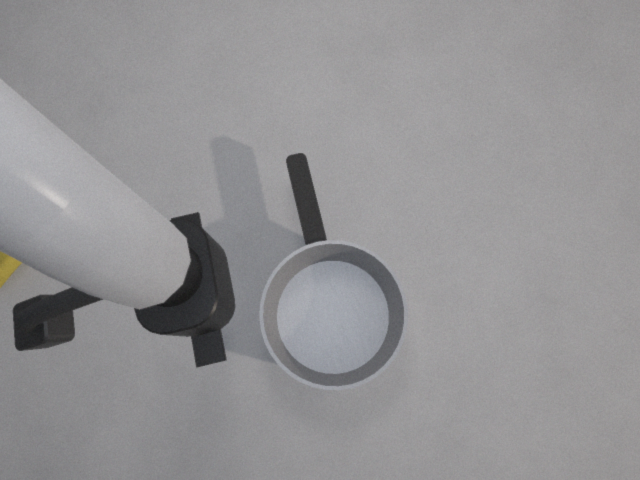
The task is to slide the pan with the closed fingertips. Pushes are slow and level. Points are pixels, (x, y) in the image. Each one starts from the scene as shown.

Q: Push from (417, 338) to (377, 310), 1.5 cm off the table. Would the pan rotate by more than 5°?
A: Yes.

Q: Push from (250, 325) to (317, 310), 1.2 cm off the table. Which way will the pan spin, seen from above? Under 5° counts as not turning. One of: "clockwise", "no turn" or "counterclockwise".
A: no turn

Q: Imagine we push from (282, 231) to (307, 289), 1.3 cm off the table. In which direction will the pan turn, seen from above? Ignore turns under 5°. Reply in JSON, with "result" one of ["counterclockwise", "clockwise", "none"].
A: {"result": "counterclockwise"}

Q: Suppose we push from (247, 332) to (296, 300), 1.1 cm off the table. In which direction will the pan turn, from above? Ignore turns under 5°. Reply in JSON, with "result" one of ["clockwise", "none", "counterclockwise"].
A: {"result": "clockwise"}

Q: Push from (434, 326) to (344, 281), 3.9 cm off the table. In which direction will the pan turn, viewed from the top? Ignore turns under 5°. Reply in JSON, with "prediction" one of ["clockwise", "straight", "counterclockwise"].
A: {"prediction": "counterclockwise"}

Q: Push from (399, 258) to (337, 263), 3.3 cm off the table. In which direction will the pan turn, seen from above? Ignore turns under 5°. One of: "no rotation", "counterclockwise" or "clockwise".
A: counterclockwise

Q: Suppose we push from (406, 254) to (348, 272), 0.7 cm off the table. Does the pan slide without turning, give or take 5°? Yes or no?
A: No

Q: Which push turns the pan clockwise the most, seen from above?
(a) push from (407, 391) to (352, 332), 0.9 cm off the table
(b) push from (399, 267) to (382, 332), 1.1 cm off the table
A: (b)

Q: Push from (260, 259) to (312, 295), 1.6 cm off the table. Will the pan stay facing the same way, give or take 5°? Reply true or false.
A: true

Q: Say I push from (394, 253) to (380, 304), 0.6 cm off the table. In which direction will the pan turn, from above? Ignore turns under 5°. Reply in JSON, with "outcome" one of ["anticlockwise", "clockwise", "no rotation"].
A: {"outcome": "clockwise"}

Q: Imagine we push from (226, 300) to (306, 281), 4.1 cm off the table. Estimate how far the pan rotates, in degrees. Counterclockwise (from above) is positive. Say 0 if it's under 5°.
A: -16

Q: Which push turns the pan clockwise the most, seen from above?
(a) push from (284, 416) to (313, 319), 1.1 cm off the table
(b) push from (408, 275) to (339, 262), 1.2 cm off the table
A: (a)
